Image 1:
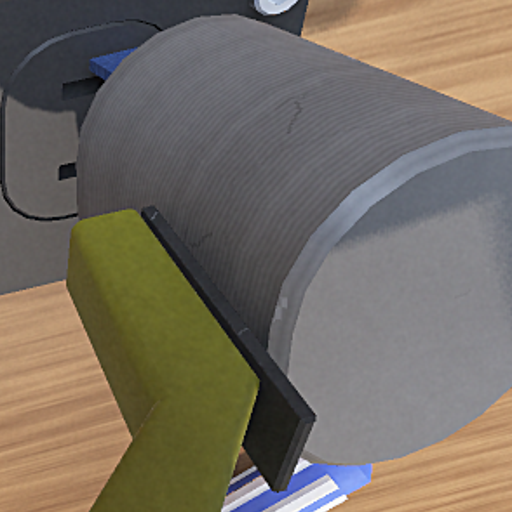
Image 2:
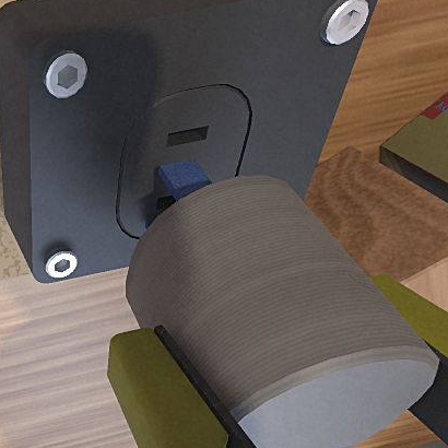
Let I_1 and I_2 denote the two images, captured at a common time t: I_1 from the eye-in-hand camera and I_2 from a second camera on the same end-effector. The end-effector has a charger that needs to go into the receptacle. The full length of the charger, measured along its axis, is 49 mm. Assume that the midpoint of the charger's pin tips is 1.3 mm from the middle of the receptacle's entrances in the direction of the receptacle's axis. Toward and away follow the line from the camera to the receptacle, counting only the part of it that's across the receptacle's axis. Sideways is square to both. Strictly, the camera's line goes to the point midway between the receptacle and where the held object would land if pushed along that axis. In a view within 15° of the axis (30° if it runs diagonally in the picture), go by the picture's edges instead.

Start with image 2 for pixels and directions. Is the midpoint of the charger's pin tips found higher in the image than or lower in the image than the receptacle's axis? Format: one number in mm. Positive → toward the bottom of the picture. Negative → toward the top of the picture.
4.3
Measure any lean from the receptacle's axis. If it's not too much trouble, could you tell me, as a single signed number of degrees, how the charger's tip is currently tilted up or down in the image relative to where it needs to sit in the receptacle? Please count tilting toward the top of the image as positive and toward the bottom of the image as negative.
+8°
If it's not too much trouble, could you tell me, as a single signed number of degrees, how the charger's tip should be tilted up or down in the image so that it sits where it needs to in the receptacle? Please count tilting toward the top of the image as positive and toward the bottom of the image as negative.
-8°
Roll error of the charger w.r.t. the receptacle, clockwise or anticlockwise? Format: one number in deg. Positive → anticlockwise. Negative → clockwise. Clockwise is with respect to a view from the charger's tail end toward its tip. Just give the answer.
0
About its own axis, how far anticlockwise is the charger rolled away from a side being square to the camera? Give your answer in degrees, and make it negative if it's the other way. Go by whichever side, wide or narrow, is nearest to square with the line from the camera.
-34
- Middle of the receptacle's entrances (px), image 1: (87, 128)
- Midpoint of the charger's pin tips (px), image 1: (112, 104)
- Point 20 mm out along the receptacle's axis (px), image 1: (165, 219)
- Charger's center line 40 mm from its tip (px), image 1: (347, 264)
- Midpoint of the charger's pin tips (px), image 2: (167, 193)
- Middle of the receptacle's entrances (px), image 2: (180, 169)
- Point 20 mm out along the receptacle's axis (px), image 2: (242, 227)
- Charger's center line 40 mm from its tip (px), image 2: (279, 370)
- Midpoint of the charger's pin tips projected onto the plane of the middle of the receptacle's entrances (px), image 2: (164, 190)
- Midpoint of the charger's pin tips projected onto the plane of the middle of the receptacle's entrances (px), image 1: (107, 100)
